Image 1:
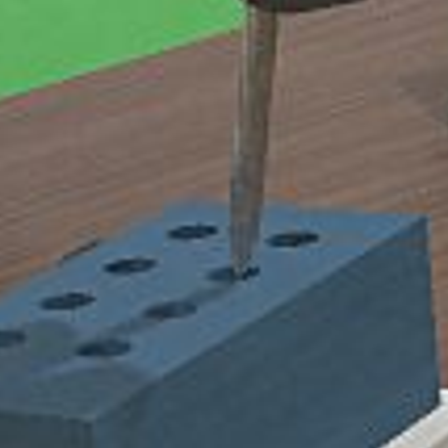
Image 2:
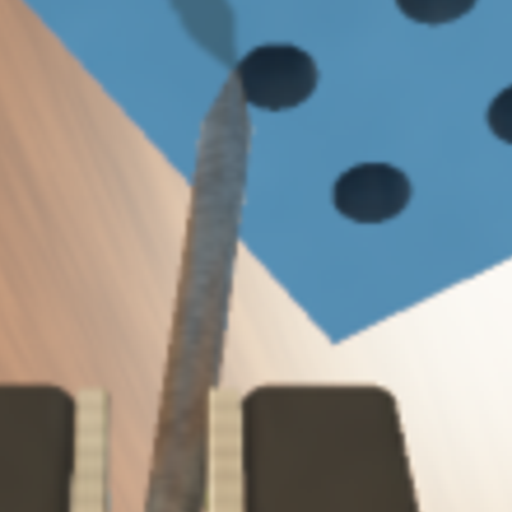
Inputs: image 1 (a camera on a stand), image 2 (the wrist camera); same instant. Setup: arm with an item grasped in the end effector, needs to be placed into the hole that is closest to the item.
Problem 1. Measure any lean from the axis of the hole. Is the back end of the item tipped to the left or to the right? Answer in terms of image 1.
right
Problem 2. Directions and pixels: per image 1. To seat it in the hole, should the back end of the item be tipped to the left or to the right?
left
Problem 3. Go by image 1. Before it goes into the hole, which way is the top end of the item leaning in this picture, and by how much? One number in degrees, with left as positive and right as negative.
-10°
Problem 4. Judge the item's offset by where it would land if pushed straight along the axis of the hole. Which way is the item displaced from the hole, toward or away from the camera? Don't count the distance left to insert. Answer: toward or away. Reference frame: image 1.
toward
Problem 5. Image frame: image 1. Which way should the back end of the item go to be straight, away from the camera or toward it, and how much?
Away from the camera, 3 degrees.
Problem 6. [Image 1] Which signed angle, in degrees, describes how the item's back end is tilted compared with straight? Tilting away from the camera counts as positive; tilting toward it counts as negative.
-3°
